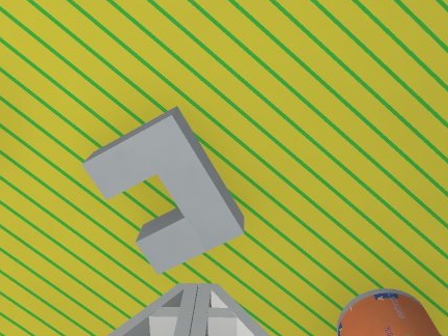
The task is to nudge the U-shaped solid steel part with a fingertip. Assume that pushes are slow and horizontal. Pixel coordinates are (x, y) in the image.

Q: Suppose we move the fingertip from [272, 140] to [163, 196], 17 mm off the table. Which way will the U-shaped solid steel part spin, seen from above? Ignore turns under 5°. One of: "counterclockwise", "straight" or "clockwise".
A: straight
